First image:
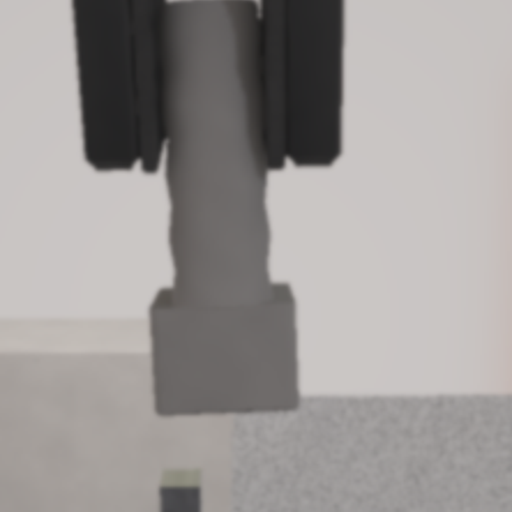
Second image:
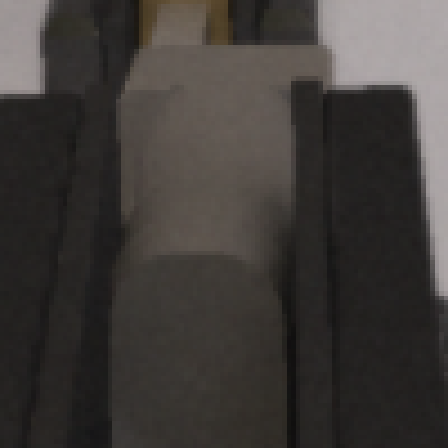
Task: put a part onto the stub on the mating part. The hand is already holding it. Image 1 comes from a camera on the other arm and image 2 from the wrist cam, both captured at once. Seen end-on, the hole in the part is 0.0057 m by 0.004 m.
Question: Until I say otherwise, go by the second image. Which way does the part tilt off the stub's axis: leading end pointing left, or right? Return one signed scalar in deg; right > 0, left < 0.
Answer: 1

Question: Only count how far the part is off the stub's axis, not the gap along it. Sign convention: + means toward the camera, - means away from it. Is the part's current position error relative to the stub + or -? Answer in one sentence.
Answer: The error is +.

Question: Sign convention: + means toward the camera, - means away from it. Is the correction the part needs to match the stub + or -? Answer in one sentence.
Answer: The correction is -.

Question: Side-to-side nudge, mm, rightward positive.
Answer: -5 mm

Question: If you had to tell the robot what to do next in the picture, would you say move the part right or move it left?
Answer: I'd say move it left.

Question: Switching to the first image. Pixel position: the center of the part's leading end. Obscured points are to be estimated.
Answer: (228, 395)

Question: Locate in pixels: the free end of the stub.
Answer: (181, 477)

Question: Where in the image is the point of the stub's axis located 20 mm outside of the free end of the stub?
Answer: (174, 265)

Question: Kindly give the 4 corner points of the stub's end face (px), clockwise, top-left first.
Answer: (162, 469), (201, 468), (200, 486), (159, 487)

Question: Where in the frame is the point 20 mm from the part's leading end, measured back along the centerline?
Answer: (217, 177)

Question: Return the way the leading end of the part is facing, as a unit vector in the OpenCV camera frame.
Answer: [0.05, 0.99, 0.16]

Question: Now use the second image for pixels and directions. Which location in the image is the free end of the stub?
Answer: (170, 119)

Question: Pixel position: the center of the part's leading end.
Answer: (236, 155)

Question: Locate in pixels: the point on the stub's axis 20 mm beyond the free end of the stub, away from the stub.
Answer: (151, 227)

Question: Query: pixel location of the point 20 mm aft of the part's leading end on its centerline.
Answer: (217, 277)

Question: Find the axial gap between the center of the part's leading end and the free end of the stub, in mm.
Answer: 8 mm

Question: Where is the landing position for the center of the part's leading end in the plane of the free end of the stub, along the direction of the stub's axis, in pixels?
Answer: (239, 117)

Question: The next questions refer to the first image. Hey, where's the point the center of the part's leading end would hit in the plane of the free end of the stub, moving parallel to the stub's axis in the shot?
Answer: (229, 476)

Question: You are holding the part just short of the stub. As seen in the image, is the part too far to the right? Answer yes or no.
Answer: Yes

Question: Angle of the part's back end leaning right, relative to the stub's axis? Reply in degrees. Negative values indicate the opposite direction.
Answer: -1
